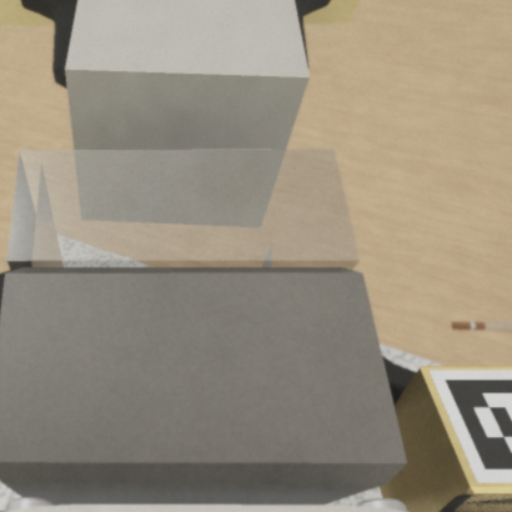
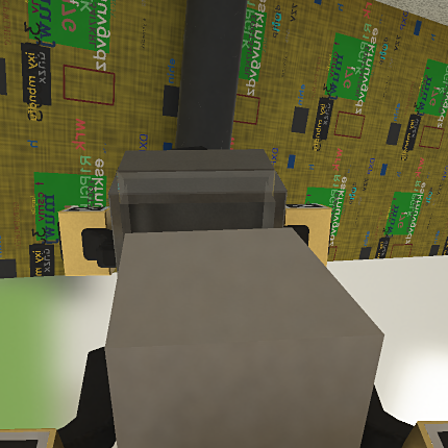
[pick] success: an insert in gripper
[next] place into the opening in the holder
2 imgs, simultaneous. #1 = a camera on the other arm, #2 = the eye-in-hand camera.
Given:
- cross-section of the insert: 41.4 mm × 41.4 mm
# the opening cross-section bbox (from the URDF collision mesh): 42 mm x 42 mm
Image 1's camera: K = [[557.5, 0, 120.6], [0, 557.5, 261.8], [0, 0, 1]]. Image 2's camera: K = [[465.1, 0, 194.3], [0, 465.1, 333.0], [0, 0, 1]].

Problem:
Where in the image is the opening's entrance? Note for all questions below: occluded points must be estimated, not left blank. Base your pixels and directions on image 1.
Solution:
[166, 231]
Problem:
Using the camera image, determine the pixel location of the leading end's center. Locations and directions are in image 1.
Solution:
[177, 160]
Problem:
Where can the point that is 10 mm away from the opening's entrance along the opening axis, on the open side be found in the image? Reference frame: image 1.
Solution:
[164, 188]
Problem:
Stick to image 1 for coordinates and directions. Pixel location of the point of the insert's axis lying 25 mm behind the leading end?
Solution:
[177, 79]
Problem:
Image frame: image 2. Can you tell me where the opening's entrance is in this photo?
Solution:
[198, 272]
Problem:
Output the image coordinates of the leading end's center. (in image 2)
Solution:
[209, 305]
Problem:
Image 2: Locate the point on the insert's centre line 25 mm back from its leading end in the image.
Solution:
[220, 355]
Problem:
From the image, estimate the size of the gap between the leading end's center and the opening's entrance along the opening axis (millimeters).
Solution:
16 mm
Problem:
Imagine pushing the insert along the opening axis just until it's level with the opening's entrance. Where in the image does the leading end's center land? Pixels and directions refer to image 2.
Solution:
[206, 278]
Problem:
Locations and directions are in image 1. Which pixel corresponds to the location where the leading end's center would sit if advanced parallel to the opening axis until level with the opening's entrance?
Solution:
[180, 226]
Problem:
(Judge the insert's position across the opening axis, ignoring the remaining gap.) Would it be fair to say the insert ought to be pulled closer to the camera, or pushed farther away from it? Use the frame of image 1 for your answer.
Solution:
pushed
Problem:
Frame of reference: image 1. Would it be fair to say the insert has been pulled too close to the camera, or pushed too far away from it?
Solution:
pulled
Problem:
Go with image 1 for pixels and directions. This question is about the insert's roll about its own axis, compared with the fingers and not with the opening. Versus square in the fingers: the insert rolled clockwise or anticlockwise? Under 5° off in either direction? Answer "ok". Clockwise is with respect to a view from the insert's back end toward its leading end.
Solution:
ok
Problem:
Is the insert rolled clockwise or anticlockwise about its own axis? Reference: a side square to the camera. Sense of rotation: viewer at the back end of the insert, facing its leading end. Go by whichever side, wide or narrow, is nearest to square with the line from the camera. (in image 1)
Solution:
anticlockwise
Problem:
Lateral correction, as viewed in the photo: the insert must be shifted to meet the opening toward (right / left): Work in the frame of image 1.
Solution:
Left
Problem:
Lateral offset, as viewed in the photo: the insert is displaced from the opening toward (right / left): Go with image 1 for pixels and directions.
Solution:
Right
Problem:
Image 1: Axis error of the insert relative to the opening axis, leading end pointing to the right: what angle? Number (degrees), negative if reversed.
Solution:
-3
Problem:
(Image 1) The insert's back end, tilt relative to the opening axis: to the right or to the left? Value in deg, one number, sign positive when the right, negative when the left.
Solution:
3
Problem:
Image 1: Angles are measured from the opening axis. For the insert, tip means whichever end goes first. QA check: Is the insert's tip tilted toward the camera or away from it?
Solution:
The tip is tilted 5° toward the camera.
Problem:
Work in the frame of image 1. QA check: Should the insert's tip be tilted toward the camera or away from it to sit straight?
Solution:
The tip should be tilted 5° away from the camera.
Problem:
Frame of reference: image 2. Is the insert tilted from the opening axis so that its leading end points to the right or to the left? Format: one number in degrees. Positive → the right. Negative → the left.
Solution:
-4
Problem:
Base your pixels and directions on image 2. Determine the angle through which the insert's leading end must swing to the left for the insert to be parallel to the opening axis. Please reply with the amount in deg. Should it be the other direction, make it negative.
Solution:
-4
